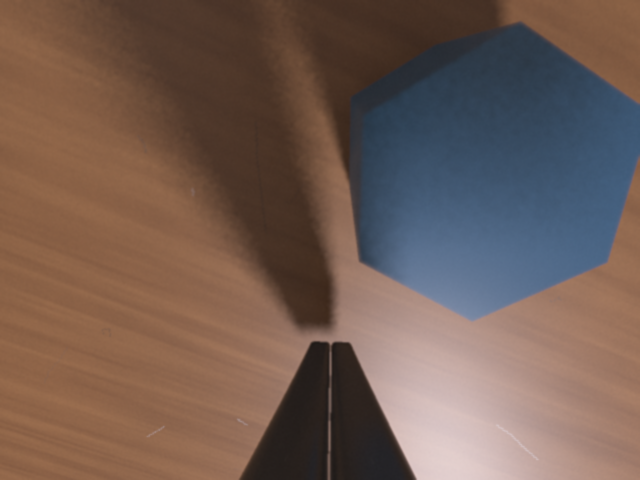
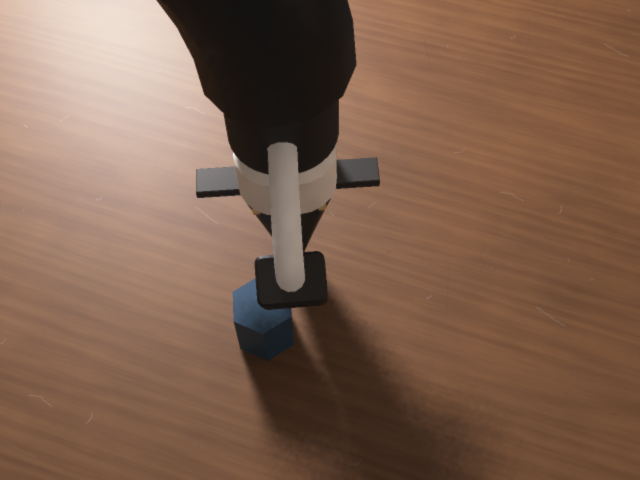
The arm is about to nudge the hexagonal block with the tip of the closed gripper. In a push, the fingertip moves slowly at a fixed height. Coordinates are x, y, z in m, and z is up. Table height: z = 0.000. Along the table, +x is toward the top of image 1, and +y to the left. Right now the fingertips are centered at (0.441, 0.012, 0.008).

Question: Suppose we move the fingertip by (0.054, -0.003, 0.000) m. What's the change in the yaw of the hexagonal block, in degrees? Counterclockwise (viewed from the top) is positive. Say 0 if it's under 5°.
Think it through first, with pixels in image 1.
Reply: The push goes from (330, 363) to (349, 134).
In image 1, it goes mostly up.
The center of mass is at (450, 161). Projected to the push's height, it's at (435, 149).
The push's line passes left of the center of mass.
Pushing up, left of the center of mass, turns it clockwise.
Answer: -49

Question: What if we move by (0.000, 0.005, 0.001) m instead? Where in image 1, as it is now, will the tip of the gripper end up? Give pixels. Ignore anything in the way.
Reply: (307, 365)
